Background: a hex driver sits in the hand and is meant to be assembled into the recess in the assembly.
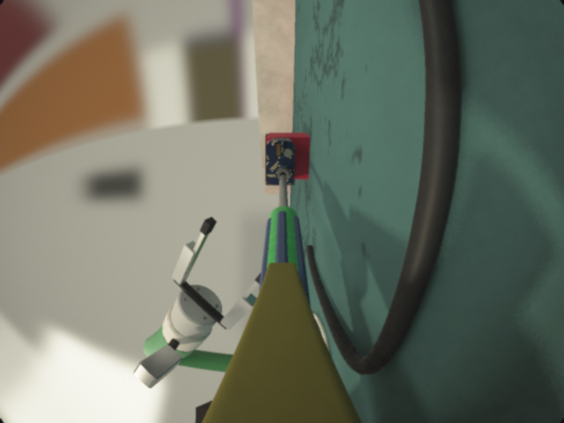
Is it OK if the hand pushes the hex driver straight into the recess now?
Yes. It's lined up and straight, so push it straight in.
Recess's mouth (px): (283, 175)
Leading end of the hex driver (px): (283, 177)
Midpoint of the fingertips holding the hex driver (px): (282, 292)
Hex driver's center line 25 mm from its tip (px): (283, 188)
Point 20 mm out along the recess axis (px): (283, 182)
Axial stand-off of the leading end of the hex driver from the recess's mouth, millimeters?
Hard to tell at this size: about 0 to 10 mm. A closer look would help.
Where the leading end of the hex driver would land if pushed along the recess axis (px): (283, 175)
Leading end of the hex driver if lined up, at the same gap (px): (283, 177)
